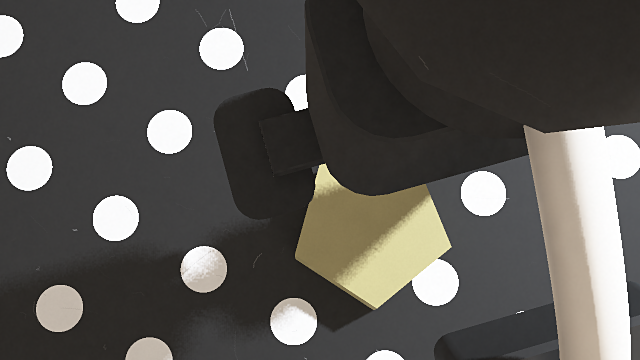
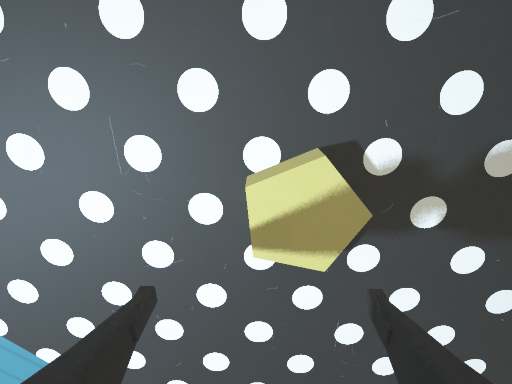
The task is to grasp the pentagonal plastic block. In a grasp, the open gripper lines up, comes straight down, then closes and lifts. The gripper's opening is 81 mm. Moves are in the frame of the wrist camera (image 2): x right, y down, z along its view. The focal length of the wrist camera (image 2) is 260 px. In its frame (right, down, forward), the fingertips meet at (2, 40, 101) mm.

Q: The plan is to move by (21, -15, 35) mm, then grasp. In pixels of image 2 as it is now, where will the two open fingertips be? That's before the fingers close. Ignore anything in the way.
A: (221, 239) and (375, 241)

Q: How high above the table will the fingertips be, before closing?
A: 7 mm

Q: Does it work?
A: Yes.

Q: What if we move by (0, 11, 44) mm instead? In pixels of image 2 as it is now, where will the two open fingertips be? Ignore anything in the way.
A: (186, 282) and (331, 284)

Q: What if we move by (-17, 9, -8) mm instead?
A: (101, 328) and (326, 332)

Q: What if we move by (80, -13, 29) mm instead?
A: (338, 245) and (500, 247)

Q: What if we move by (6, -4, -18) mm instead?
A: (155, 301) and (407, 304)

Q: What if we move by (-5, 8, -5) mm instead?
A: (139, 320) and (357, 324)

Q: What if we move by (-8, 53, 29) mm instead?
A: (162, 376) and (323, 379)

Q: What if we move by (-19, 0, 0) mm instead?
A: (108, 293) and (315, 296)
